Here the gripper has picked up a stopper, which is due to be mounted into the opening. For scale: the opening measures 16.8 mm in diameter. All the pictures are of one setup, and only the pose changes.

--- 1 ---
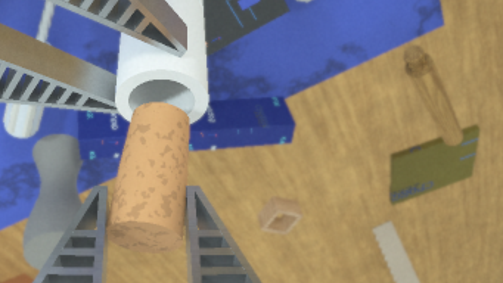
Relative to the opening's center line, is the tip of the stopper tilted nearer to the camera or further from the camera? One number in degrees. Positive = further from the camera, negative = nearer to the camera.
-3.4

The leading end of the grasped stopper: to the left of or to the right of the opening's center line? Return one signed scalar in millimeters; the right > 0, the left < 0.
-0.1

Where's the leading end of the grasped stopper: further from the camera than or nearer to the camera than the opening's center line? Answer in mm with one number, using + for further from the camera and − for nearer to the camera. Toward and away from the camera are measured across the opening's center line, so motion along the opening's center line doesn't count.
0.0
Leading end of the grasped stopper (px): [160, 119]
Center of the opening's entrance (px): [161, 101]
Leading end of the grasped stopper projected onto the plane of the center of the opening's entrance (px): [161, 101]

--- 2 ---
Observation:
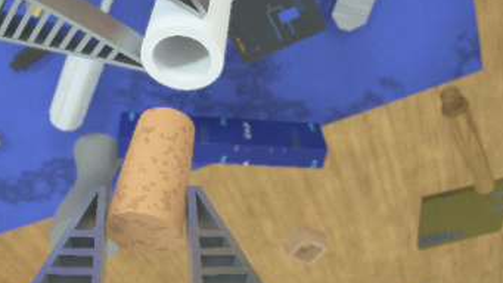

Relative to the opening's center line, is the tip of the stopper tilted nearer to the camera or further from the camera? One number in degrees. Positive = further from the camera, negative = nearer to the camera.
-0.2

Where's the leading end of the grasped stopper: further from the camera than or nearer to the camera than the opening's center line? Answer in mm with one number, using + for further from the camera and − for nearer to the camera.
0.2
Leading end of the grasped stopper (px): [166, 127]
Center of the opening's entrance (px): [181, 59]
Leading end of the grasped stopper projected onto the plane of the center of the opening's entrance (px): [181, 59]

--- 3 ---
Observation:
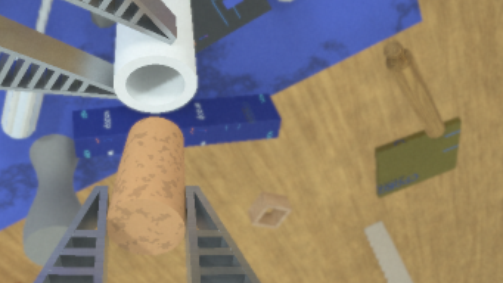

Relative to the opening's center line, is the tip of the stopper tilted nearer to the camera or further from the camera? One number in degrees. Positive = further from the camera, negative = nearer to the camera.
16.0

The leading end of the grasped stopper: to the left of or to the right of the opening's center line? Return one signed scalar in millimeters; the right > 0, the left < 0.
-0.1

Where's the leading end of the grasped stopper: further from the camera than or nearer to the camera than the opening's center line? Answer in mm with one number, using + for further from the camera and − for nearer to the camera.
-1.7
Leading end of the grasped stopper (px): [155, 140]
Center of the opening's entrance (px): [155, 85]
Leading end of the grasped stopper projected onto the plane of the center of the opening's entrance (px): [155, 81]

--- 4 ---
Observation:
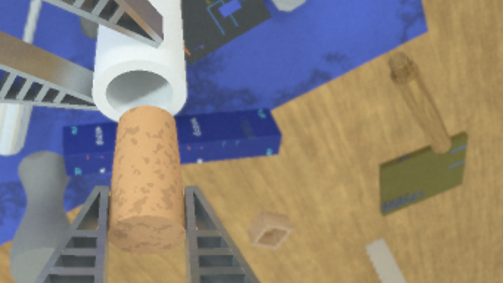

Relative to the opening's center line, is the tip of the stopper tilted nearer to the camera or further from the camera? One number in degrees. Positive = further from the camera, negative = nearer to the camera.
0.0

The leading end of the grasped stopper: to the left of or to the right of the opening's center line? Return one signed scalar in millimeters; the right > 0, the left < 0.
1.8

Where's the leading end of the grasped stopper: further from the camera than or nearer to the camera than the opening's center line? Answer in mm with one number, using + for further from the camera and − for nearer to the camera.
5.1
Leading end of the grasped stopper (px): [146, 124]
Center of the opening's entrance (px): [139, 94]
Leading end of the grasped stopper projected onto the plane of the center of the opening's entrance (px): [146, 108]

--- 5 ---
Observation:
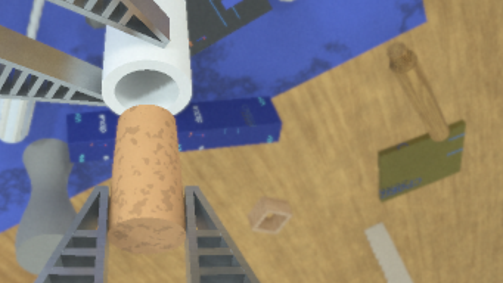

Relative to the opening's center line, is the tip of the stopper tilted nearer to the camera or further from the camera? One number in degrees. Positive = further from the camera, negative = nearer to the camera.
0.0

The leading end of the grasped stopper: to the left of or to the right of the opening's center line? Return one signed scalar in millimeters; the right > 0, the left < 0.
0.0

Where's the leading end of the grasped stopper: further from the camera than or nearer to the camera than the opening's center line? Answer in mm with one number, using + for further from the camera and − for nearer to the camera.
0.0
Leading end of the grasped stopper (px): [146, 123]
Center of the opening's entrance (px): [146, 92]
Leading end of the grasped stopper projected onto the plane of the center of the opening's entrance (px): [146, 92]

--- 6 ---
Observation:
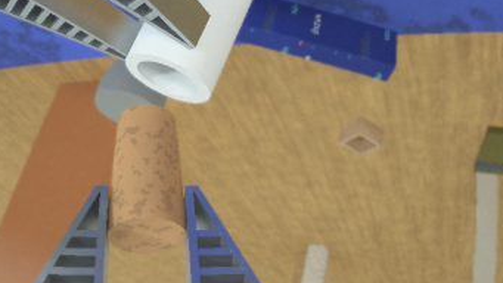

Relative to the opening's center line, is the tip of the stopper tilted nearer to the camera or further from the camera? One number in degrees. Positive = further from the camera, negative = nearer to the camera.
26.0

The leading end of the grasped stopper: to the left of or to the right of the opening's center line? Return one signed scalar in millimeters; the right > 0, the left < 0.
0.1

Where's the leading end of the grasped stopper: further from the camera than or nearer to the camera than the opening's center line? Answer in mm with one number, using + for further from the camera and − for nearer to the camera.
0.1
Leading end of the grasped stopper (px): [146, 123]
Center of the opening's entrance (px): [167, 79]
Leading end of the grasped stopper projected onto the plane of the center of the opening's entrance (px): [167, 79]

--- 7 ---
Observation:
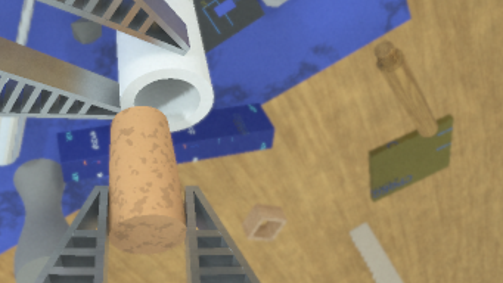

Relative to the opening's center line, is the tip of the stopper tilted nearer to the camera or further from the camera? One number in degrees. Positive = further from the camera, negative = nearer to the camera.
0.8

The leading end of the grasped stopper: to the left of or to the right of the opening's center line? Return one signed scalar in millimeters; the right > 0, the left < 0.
-7.4

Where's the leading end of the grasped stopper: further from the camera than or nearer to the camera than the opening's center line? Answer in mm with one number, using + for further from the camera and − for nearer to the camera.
2.4
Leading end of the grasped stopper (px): [139, 125]
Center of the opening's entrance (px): [167, 102]
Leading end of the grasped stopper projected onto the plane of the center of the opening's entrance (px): [138, 111]
